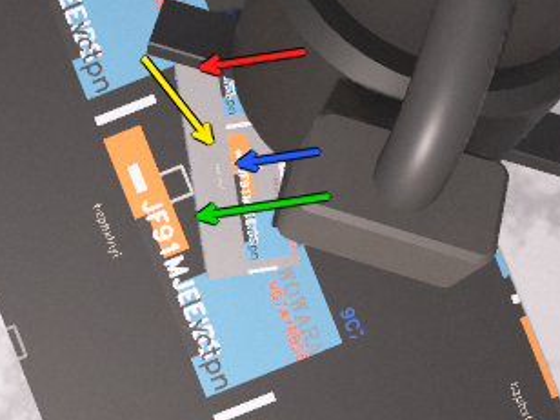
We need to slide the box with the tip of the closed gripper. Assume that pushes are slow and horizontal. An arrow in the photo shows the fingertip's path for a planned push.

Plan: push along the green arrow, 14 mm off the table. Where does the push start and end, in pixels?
From [327, 196] to [199, 216]

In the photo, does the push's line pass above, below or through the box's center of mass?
Below it

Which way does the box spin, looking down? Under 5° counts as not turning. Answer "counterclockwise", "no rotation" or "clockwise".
clockwise
